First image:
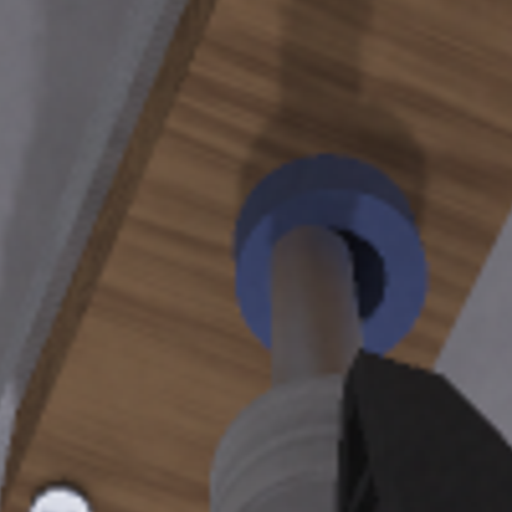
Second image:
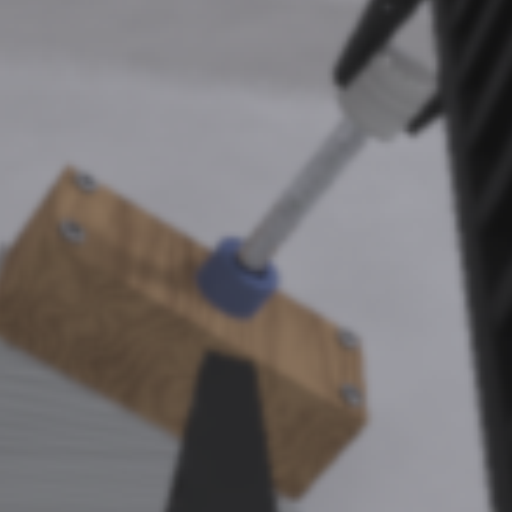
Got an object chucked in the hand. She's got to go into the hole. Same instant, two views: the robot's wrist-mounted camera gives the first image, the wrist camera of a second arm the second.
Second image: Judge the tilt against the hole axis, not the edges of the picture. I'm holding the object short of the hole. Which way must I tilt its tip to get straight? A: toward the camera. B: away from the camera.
A

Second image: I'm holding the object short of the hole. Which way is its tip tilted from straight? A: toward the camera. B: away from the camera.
B

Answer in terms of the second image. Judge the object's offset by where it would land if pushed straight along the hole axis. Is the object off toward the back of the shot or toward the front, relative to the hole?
Toward the front
